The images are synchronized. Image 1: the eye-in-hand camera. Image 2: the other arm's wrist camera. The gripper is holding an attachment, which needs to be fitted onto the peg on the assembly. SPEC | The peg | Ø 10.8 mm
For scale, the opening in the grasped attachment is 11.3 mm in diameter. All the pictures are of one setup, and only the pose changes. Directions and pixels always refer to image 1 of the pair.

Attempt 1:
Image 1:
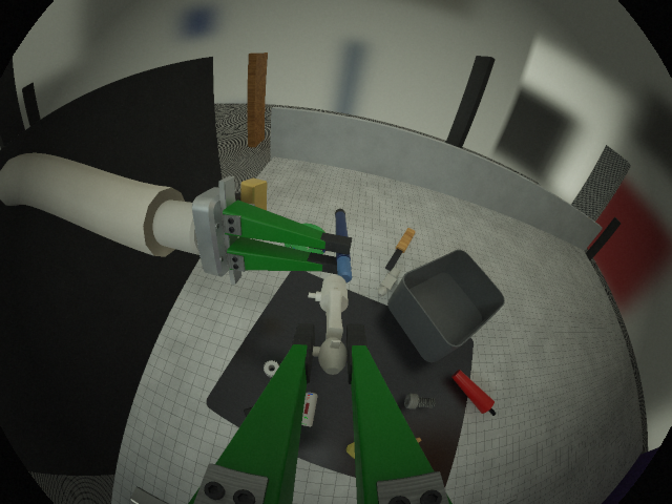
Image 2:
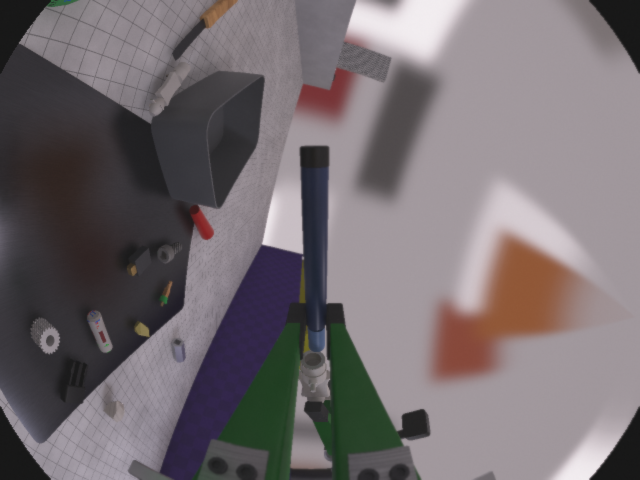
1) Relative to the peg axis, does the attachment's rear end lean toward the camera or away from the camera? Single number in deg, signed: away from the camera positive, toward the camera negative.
-1
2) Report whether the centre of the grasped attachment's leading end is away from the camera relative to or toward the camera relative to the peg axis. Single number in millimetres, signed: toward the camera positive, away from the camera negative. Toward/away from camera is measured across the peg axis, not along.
-1
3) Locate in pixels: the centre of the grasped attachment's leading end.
[334, 284]
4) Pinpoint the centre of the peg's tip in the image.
[344, 278]
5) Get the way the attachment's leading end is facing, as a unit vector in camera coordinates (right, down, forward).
[0.01, -0.51, 0.86]

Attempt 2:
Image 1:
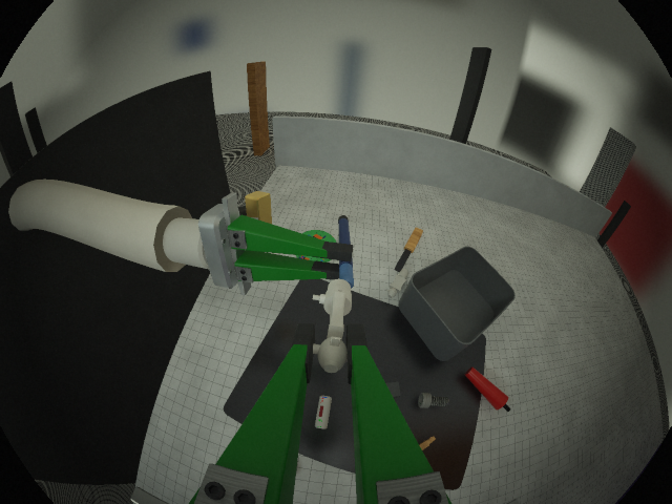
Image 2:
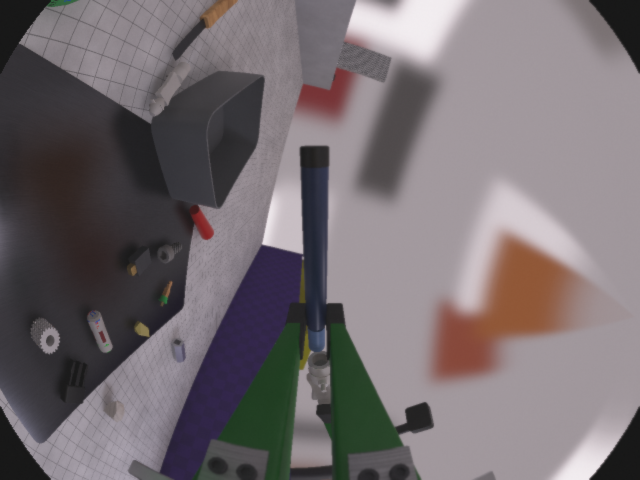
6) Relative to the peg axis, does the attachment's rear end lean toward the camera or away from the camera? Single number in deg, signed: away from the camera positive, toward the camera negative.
-6
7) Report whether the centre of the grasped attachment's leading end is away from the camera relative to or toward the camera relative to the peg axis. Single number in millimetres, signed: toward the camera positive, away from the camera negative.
3
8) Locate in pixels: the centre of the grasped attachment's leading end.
[339, 288]
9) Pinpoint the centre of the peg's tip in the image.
[347, 285]
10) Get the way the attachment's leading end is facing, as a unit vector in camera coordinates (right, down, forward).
[0.07, -0.44, 0.90]
